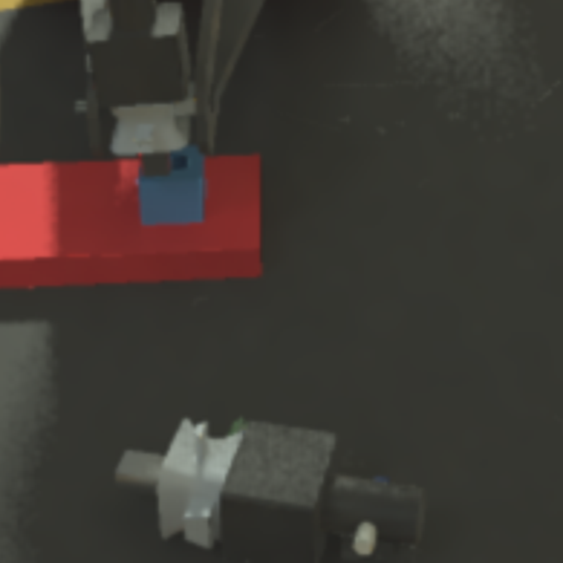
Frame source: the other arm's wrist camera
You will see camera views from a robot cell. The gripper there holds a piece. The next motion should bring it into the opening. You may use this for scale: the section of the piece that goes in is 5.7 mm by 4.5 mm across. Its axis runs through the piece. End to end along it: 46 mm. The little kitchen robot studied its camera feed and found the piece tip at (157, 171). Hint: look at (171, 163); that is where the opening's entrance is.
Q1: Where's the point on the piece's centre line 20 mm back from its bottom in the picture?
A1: (143, 79)
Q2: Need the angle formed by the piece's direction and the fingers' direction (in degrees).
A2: 91
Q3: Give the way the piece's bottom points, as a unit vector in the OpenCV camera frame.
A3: [0.08, 0.91, 0.40]
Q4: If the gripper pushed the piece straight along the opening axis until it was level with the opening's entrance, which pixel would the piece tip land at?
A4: (158, 185)
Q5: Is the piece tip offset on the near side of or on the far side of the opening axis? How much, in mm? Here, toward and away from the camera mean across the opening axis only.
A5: 7 mm to the near side
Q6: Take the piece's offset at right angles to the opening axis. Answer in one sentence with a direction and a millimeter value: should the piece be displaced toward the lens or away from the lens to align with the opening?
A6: It should be displaced 7 mm away from the lens.
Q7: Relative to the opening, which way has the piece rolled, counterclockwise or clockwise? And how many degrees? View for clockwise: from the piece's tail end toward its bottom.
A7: Unclear from this view: somewhere between 23° clockwise and 20° counterclockwise. A closer look or another angle would help.
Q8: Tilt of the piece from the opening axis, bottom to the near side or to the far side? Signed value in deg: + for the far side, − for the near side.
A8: 1
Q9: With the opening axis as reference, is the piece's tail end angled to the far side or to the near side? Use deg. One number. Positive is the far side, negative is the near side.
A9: -1
